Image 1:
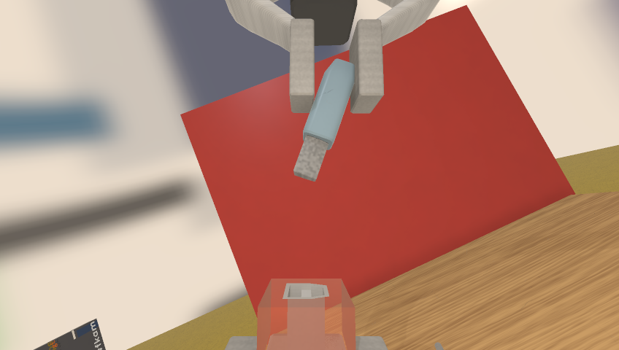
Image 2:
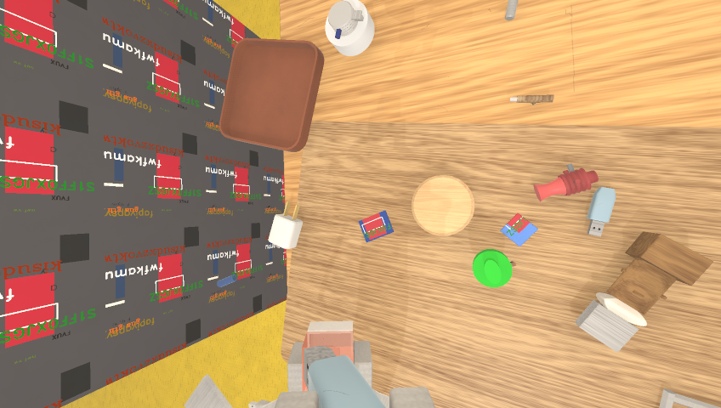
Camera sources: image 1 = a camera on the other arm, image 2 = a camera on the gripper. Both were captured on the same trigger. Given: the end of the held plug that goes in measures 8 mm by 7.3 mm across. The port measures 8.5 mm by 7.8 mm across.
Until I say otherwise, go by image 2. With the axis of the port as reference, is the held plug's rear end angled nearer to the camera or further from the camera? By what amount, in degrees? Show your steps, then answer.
Tip at (317, 361)
10 mm back along its center line: (327, 380)
If it were straight, that would be at (312, 384)
The difference has a component of 3.8 px nearer to the camera
At about 4.35 px/mm, that's 3.8 / 4.35 = 0.9 mm
Its rear end leans asin(0.9 / 10) = 5° that way, so its tip points further from the camera
So: Nearer, 5 deg
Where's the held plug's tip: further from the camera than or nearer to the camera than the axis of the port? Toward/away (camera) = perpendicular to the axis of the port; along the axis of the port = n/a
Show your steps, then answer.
Image 2: tip at (317, 361), port at (327, 373)
Image 1: tip at (304, 176), port at (306, 290)
Let g be the gap along the axis, d the offset away from image 2's camera, and s the offset to the right in image 2
s ≈ -3.7 mm
In image 2 it looks -2.5 mm out along the axis: 0.5 g + 0.87 d + 0.03 s = -2.5
In image 1 it looks 32.3 mm out along the axis: 0.95 g - 0.3 d - 0.05 s = 32.3
Solving: g = 27.9 mm, d = -18.8 mm
So: Nearer
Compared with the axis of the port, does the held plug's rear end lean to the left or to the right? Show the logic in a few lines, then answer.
Tip at (317, 361)
10 mm back along its center line: (327, 380)
If it were straight, that would be at (312, 384)
The difference has a component of 14.0 px to the right
At about 4.36 px/mm, that's 14.0 / 4.36 = 3.2 mm
Its rear end leans asin(3.2 / 10) = 19° that way, so its tip points to the left
So: Right
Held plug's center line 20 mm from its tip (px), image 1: (325, 119)
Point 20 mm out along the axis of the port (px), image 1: (306, 201)
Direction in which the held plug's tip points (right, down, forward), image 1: [-0.33, 0.93, -0.14]
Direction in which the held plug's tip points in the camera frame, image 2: [-0.35, 0.03, 0.94]
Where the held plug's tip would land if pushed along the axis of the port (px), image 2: (325, 319)
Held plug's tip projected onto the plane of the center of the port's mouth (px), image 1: (304, 269)
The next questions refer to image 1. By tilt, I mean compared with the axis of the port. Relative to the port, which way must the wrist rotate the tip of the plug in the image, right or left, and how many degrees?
Right, 19 degrees
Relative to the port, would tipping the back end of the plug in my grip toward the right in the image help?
No
